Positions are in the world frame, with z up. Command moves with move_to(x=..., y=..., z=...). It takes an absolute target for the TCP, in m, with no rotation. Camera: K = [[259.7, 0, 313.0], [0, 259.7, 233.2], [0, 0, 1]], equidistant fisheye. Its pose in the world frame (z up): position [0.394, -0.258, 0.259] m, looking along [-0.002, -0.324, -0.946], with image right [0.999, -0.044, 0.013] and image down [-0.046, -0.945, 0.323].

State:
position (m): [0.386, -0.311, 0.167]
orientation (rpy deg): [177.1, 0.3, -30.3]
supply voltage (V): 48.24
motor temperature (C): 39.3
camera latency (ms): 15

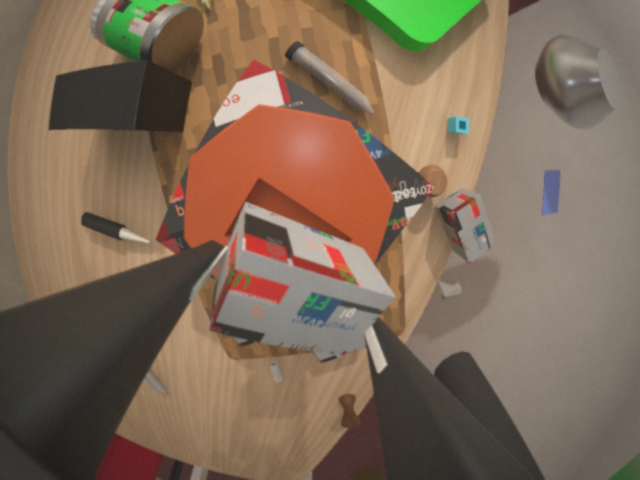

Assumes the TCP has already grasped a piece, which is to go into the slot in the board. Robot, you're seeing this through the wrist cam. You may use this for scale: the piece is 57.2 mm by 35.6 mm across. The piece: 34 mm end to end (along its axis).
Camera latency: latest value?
15 ms
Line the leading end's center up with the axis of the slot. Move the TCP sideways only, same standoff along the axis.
move_to(x=0.382, y=-0.310, z=0.167)
